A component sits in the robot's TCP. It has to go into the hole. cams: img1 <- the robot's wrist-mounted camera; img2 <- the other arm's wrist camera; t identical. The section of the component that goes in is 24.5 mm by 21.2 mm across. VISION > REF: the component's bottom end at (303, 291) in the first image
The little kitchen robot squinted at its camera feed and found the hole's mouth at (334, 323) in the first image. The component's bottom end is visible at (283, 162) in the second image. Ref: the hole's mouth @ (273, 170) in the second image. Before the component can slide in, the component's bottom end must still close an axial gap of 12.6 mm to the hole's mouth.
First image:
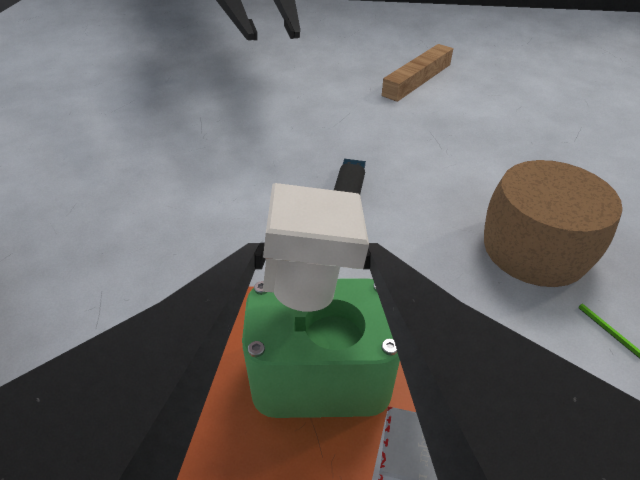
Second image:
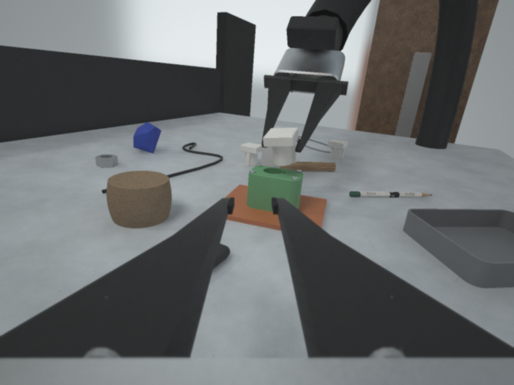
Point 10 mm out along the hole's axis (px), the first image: (335, 306)

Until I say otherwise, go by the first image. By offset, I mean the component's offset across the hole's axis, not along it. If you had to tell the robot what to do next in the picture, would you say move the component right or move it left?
I'd say move it right.

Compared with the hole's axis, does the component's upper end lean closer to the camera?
No

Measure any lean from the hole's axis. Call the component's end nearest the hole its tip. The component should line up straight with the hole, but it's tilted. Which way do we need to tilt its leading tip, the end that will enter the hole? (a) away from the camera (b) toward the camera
a
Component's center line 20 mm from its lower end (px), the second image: (281, 144)
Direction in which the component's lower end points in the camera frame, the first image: [-0.15, 0.82, 0.55]
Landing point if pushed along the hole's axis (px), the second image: (282, 173)
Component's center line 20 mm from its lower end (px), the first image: (311, 244)
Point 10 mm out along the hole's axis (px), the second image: (274, 162)

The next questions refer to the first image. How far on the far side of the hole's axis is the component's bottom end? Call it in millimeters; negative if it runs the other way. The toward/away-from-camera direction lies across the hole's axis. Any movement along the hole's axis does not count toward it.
+4
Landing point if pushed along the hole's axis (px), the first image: (304, 313)

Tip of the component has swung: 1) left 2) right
1

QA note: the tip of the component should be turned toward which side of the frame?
Right
